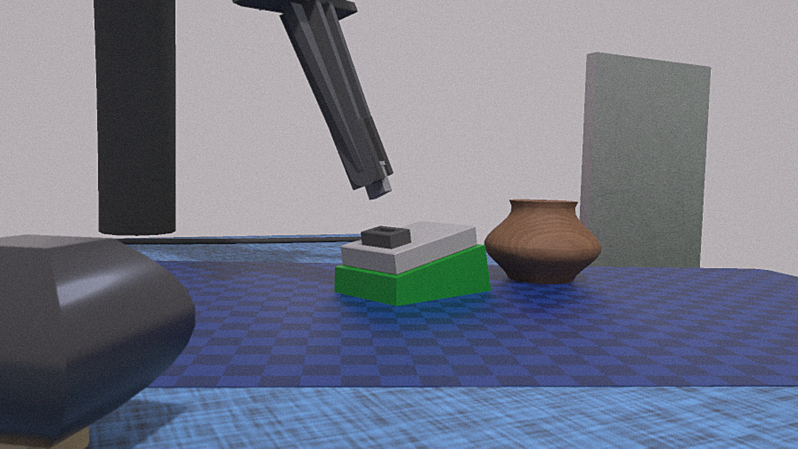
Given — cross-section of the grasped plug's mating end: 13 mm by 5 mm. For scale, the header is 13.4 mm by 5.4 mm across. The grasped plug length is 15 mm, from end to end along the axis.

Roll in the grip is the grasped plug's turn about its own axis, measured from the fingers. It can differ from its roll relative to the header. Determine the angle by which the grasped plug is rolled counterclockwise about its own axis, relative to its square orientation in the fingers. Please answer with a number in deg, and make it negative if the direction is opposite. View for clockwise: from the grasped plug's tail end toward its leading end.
-25

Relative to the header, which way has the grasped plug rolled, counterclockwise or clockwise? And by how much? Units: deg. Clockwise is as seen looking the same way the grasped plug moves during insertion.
counterclockwise, 4°

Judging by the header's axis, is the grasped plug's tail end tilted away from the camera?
yes

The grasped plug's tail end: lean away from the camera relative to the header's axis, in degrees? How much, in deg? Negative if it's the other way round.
+18

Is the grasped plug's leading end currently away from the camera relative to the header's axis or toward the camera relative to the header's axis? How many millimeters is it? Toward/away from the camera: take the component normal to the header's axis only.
Unclear from this view: probably between 3.0 mm toward and 8.0 mm away. A closer look or another angle would help.
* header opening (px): (384, 230)
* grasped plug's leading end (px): (380, 195)
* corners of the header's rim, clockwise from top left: (372, 230), (379, 227), (398, 229), (390, 232)
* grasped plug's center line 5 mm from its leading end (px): (377, 186)
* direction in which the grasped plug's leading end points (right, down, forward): [0.32, 0.94, -0.11]
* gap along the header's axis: 17.8 mm
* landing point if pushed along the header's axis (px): (384, 230)
